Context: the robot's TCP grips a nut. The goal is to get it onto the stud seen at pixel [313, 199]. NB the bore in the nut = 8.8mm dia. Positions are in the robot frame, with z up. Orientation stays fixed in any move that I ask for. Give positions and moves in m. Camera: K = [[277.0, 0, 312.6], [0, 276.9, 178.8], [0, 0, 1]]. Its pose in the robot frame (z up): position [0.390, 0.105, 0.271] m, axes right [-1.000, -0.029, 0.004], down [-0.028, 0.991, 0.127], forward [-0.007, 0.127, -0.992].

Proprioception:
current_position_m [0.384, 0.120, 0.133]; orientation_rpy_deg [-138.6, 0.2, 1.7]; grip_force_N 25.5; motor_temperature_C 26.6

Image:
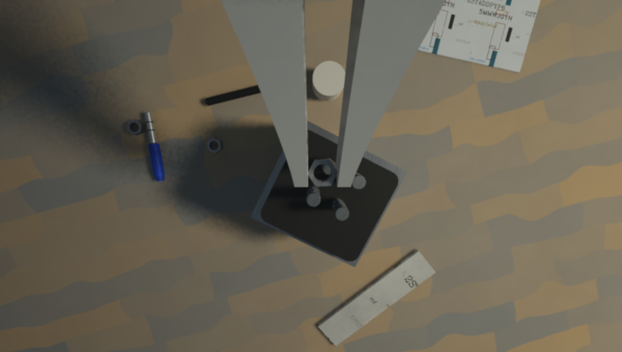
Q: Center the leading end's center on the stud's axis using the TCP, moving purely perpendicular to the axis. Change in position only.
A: [0.004, 0.017, 0.000]
